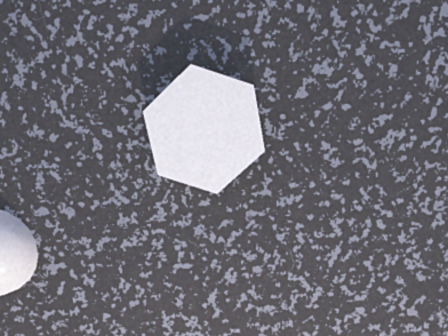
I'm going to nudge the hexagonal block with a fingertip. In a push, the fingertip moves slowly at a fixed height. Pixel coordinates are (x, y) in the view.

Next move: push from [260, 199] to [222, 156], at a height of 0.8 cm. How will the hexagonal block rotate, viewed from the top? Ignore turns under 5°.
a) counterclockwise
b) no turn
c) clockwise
b
